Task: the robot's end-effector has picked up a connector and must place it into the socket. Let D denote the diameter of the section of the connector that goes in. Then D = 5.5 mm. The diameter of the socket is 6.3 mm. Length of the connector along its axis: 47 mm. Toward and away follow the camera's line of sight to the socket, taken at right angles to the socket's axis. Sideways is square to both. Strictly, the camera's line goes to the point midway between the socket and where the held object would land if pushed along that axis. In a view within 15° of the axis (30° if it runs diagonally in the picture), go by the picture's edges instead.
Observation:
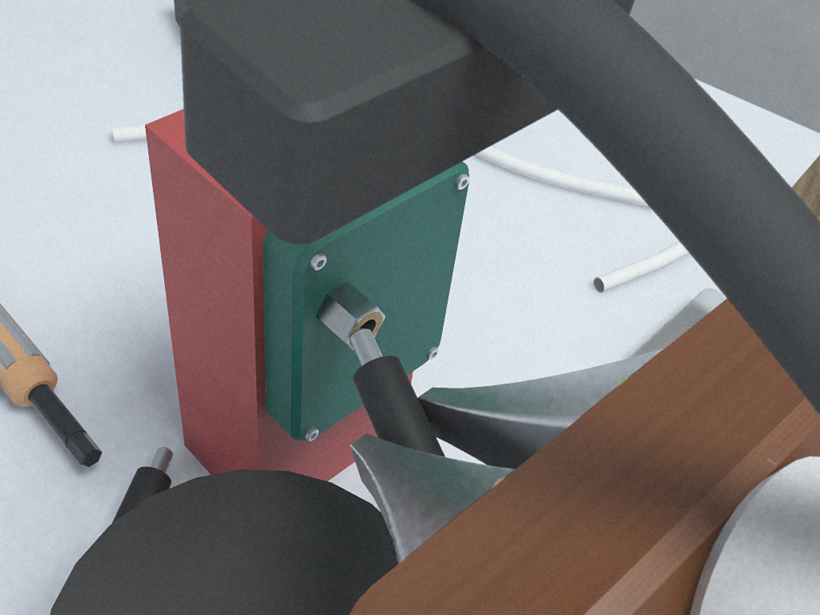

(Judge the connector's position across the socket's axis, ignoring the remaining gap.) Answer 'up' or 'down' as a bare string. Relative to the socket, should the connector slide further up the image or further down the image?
up

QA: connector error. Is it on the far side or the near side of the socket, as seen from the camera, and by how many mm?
Near side, 3 mm

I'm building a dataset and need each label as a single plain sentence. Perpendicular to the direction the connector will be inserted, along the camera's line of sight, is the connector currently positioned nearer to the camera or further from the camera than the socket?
It is positioned nearer to the camera.

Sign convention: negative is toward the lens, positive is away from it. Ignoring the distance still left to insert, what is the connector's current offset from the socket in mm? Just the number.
-3

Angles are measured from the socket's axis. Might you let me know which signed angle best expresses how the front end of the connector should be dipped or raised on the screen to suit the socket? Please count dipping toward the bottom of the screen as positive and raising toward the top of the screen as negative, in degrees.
+21°

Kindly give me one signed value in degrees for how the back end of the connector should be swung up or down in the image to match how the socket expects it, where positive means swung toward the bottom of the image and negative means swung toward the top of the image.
-21°

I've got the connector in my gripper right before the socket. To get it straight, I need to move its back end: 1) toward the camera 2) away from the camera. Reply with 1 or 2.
2

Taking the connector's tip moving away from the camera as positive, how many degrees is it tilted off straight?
3°

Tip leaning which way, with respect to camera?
Away from the camera.
